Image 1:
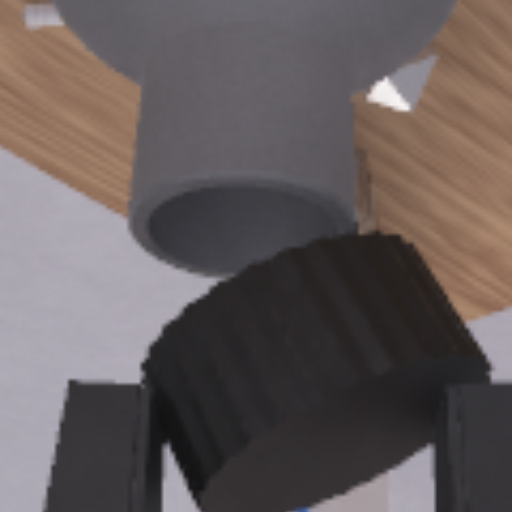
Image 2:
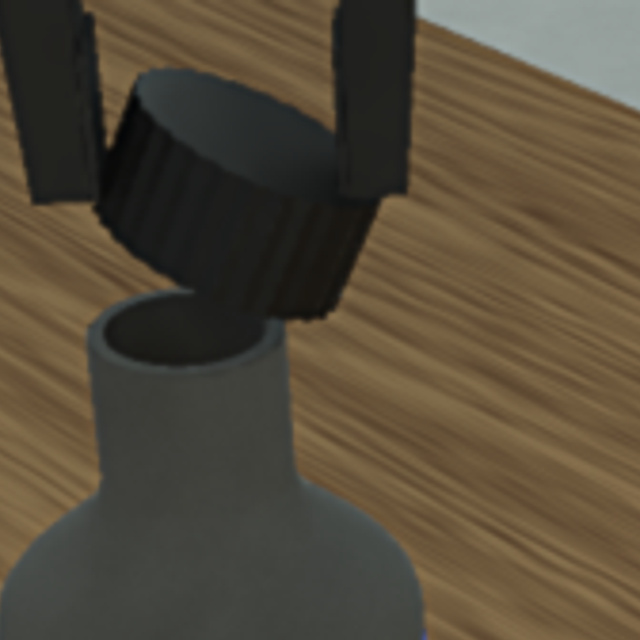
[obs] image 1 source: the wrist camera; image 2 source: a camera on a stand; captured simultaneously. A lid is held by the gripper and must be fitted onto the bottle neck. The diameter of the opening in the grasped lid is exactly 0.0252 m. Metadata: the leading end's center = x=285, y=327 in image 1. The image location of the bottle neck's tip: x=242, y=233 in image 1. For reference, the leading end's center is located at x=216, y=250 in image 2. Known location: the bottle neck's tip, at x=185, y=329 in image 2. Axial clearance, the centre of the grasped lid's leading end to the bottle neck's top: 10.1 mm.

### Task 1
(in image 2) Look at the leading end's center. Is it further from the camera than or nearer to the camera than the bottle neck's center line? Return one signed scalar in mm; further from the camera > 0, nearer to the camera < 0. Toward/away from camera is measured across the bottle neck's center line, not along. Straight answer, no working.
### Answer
-2
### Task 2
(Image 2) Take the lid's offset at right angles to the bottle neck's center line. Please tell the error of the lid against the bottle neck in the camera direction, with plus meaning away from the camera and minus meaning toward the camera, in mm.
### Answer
-2 mm
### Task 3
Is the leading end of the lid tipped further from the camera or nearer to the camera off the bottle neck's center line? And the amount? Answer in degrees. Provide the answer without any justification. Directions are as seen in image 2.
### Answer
1° nearer
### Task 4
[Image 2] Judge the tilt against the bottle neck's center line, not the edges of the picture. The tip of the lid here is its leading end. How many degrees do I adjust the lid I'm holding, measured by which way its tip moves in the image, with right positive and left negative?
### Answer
25°
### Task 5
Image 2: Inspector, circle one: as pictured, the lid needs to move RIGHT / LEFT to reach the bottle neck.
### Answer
Left
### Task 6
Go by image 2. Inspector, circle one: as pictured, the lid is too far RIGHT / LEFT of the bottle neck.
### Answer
Right
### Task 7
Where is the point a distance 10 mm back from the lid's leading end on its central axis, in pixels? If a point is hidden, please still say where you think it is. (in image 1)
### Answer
x=329, y=409
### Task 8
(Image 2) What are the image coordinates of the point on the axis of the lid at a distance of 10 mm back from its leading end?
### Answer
x=247, y=171
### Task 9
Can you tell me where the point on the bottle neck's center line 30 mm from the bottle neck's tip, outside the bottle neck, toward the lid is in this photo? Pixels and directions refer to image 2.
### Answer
x=162, y=74
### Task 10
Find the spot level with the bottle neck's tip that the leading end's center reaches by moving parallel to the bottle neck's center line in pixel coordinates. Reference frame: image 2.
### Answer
x=222, y=332
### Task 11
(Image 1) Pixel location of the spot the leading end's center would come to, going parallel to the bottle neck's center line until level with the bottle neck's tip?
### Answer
x=285, y=238
